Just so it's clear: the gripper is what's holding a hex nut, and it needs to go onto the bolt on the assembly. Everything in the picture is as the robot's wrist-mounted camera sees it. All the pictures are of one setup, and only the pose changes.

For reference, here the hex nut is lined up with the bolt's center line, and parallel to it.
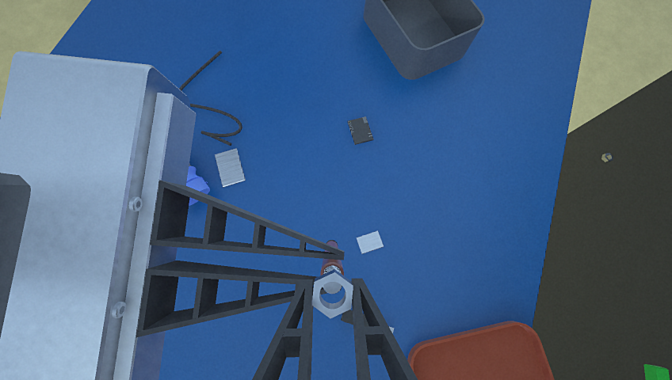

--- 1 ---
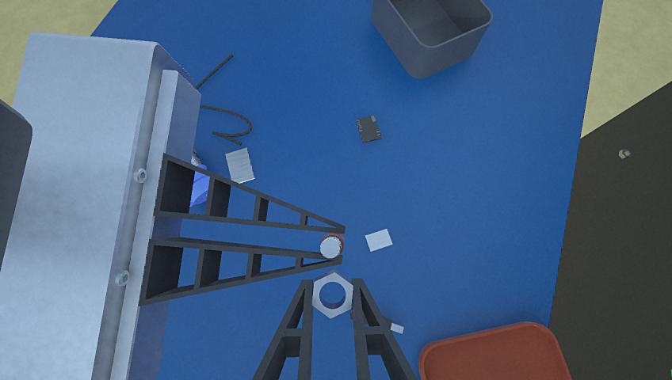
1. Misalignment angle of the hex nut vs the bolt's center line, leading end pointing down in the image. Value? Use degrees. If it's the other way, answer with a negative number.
-2
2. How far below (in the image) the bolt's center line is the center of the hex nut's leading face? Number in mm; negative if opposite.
10.4
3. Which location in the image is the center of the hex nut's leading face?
[332, 290]
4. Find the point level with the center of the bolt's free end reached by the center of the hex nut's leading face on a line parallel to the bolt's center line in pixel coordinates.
[333, 285]
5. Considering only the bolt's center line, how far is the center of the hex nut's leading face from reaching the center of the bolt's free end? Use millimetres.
Hard to tell when looking along the axis: probably 4 to 15 mm. A look from the side would help.

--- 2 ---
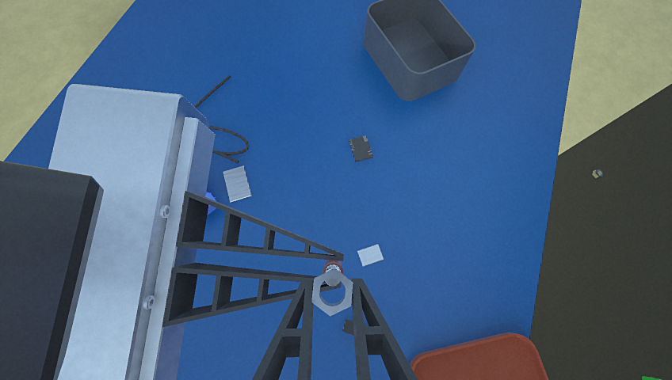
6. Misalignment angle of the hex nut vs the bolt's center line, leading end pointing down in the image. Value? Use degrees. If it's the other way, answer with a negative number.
4
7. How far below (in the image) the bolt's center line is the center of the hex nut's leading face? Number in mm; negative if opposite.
0.1
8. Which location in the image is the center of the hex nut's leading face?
[332, 290]
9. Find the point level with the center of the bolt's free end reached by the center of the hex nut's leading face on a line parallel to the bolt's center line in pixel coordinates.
[332, 277]
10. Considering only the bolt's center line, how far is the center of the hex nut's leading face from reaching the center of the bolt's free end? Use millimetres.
Hard to tell when looking along the axis: probably 22 to 34 mm. A look from the side would help.

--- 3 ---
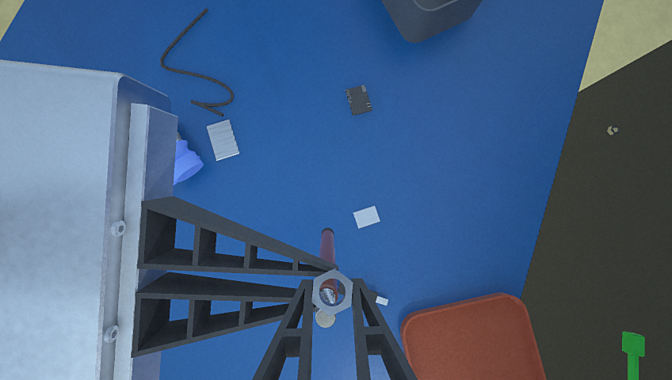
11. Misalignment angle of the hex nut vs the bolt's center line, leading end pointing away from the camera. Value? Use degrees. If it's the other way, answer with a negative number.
15
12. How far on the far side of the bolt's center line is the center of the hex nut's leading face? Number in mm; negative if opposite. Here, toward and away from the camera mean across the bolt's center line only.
-10.4
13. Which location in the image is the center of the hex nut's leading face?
[332, 290]
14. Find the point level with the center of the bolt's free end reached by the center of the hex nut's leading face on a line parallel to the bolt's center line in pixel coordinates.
[332, 282]
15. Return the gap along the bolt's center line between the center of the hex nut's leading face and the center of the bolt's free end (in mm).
6.1

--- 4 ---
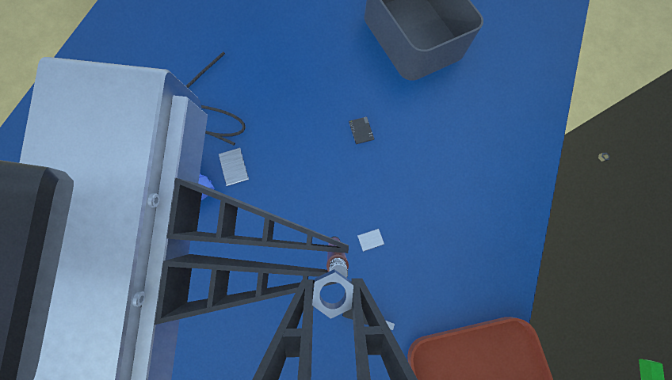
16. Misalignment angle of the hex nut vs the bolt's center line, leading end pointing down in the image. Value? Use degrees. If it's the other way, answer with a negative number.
0
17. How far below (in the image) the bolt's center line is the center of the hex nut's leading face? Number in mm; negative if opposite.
1.7
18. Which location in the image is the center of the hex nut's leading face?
[332, 290]
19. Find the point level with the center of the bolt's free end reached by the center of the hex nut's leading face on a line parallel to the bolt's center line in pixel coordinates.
[332, 279]
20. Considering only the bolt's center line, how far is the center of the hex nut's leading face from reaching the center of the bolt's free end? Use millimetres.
Hard to tell when looking along the axis: probably 13 to 24 mm. A look from the side would help.

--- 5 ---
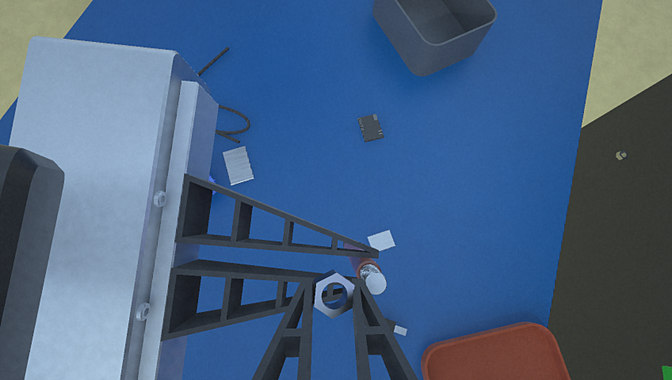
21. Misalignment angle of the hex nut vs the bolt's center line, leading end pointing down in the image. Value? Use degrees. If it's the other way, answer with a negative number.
-1
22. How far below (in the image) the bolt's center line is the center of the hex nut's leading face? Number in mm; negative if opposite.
1.4
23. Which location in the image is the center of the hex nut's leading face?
[330, 290]
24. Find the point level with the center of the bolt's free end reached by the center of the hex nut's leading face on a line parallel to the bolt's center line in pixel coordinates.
[330, 289]
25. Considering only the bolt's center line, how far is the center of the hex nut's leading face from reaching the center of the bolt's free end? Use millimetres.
Hard to tell when looking along the axis: probably 0 to 10 mm. A look from the side would help.

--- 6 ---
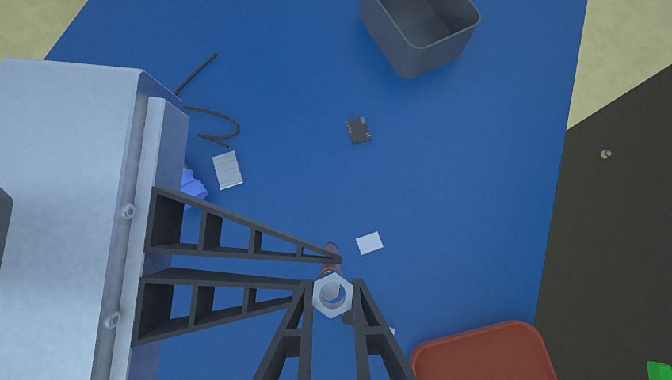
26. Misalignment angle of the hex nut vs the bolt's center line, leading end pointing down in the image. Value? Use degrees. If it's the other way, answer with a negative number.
0
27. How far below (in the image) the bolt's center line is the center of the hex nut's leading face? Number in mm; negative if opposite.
-1.4
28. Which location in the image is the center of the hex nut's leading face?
[332, 290]
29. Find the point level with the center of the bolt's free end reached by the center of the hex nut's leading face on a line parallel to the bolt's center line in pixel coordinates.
[332, 285]
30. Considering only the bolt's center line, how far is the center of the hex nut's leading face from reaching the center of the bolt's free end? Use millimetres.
Hard to tell when looking along the axis: probably 4 to 15 mm. A look from the side would help.

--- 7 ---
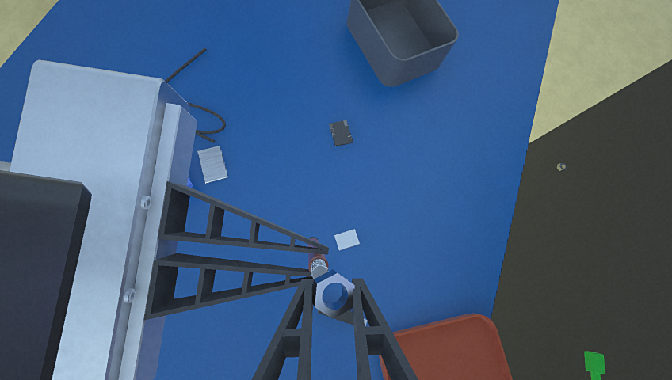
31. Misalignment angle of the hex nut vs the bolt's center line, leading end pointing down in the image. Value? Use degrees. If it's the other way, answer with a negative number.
-1
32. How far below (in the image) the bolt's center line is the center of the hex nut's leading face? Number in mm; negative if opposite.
-0.6
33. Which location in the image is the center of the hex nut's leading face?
[330, 290]
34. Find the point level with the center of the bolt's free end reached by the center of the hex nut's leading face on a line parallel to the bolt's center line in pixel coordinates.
[324, 271]
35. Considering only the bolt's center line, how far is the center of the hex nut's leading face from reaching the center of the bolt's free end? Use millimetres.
Hard to tell when looking along the axis: probably 24 to 36 mm. A look from the side would help.
